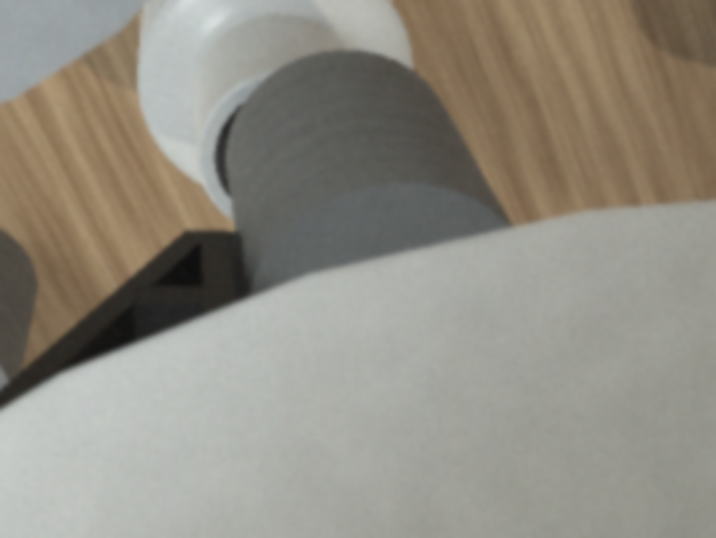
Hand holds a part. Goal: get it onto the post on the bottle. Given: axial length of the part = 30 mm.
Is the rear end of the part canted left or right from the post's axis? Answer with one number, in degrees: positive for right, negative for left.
1
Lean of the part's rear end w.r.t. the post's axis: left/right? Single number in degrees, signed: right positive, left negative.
1
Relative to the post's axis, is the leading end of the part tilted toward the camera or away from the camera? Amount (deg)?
0 degrees
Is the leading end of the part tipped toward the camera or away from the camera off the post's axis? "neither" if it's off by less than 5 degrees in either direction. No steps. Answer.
neither
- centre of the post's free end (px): (291, 156)
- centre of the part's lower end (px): (339, 155)
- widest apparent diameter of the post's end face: 188 px
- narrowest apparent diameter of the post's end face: 168 px
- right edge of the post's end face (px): (382, 134)
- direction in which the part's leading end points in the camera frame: [-0.02, -0.34, 0.94]
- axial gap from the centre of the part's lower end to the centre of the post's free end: 1.4 mm
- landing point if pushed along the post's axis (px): (337, 149)
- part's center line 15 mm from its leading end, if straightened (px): (360, 225)
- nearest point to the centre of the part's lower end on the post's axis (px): (292, 162)
